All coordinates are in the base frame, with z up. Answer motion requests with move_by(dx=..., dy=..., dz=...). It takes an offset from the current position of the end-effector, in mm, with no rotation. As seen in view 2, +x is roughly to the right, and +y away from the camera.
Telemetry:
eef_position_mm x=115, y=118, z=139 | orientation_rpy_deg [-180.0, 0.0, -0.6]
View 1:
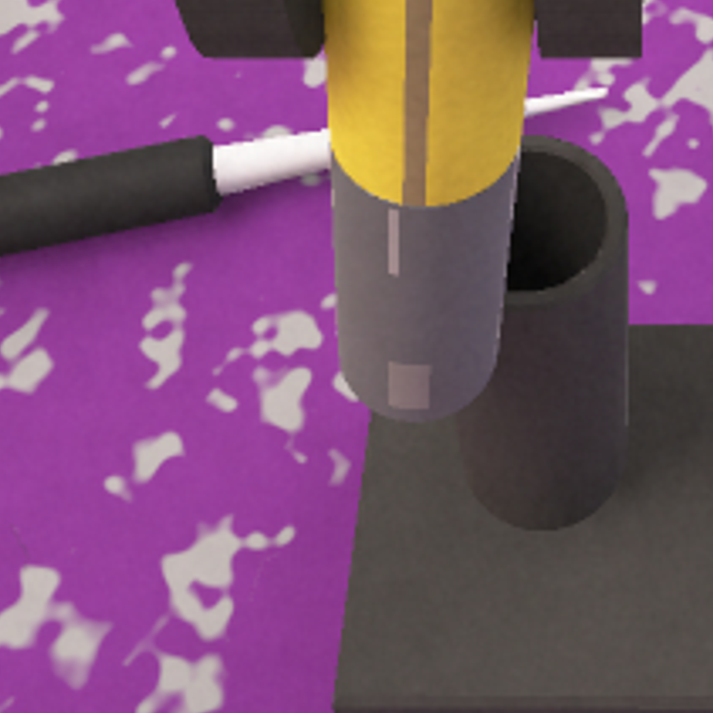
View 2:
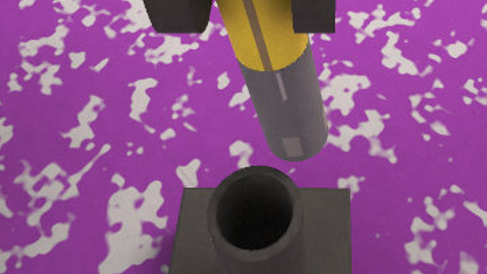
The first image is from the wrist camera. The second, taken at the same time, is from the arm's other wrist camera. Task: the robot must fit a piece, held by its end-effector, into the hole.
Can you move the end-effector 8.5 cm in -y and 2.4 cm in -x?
move_by(dx=-24, dy=-85, dz=0)
